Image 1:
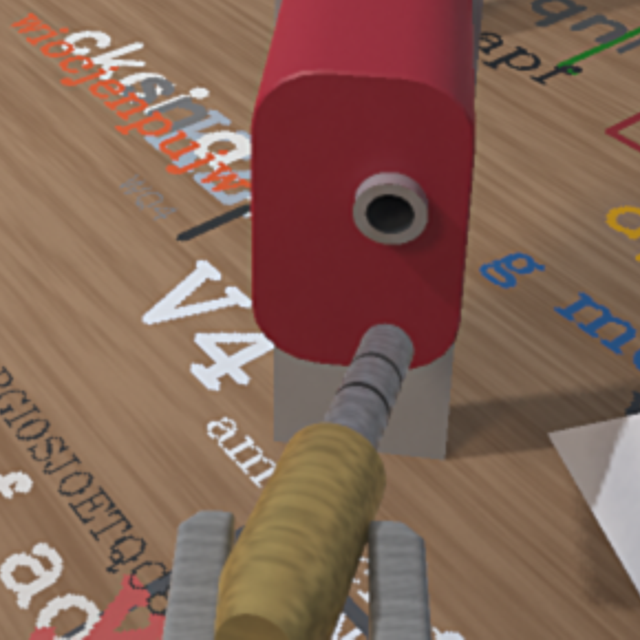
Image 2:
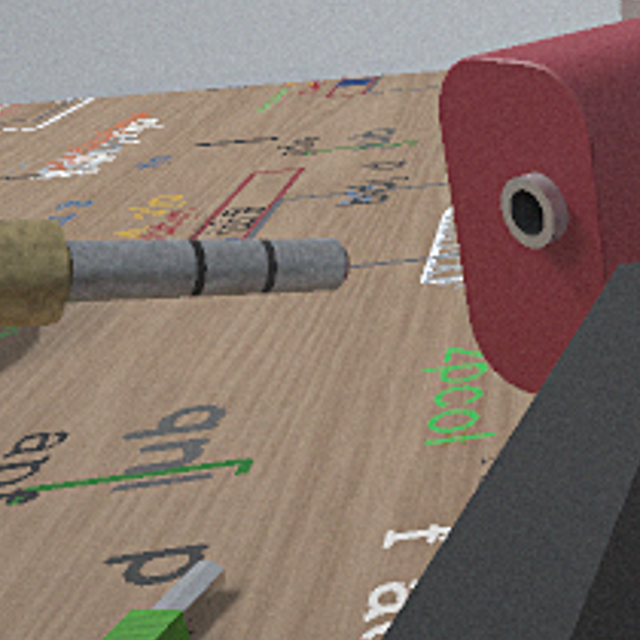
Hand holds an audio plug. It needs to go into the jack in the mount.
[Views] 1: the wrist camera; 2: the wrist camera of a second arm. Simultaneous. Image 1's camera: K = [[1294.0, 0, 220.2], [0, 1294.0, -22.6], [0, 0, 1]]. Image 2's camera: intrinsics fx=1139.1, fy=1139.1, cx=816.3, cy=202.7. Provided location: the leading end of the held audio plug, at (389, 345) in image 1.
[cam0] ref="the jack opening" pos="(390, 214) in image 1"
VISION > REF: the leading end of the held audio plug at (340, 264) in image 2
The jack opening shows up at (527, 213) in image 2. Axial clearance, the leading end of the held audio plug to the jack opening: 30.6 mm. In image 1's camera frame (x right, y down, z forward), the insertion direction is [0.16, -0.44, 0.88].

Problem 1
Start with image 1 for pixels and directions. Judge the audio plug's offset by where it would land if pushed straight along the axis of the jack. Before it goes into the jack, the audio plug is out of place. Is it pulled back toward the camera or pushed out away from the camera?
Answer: Pulled back

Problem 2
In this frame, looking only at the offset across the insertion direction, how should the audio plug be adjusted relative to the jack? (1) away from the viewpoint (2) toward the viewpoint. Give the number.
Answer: 1

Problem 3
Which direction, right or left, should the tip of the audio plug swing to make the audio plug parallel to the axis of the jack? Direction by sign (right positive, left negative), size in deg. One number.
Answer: -9

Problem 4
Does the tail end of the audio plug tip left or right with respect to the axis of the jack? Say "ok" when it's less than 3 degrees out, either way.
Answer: left

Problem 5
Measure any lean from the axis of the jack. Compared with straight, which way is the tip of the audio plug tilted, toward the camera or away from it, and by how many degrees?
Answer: Away from the camera, 16°

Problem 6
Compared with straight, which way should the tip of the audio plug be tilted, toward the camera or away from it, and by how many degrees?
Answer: Toward the camera, 16°
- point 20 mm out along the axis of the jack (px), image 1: (383, 306)
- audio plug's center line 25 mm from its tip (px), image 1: (344, 447)
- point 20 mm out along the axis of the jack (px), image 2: (411, 257)
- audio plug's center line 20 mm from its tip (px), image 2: (160, 269)
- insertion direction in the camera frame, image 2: [0.55, -0.28, 0.78]
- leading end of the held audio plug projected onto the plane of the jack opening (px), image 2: (530, 193)
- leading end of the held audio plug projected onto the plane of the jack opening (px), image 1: (398, 197)
